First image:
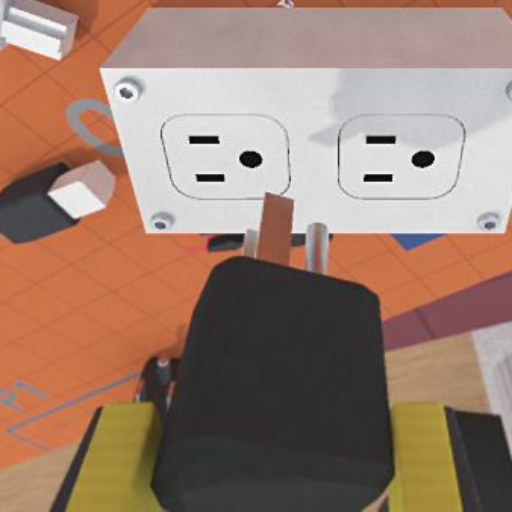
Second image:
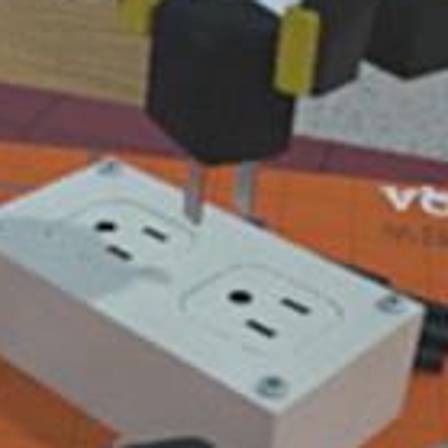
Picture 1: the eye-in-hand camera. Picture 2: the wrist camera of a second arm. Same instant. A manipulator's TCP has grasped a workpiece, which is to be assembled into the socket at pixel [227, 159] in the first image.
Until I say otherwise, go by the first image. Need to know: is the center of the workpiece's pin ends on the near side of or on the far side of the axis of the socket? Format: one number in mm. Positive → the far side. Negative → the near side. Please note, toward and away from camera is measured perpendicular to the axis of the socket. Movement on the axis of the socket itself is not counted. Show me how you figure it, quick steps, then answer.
The first image: tip at [292, 220], socket at [227, 159]
The second image: tip at [206, 206], socket at [260, 307]
Let g be the gap along the axis, d the offset away from the first image's camera, and s the offset to the right in the first image
s ≈ 17.2 mm
In the first image it looks 9.5 mm out along the axis: 0.71 g + 0.7 d - 0.07 s = 9.5
In the second image it looks -14.8 mm across the axis (right is positive): 0.72 d - 0.7 s = -14.8
Solving: g = 18.9 mm, d = -3.8 mm
So: -3.8
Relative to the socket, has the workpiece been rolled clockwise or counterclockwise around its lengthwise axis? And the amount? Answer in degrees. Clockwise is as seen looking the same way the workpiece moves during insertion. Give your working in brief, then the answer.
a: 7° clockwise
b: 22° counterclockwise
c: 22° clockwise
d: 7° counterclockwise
Across its tip, its midline runs from [255, 211] to [327, 230]
Matched to the socket, that would run from [254, 221] to [329, 220]
So it's rolled about 22° clockwise
So: c
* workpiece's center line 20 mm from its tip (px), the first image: [284, 316]
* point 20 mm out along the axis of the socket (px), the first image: [209, 226]
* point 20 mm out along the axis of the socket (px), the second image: [270, 231]
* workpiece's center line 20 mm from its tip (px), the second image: [216, 122]
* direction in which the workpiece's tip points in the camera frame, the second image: [-0.05, 0.81, 0.58]
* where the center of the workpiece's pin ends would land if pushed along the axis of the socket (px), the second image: [200, 277]
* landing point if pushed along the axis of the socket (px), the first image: [297, 158]
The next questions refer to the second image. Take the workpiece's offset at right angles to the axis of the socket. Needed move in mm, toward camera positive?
10.1 mm
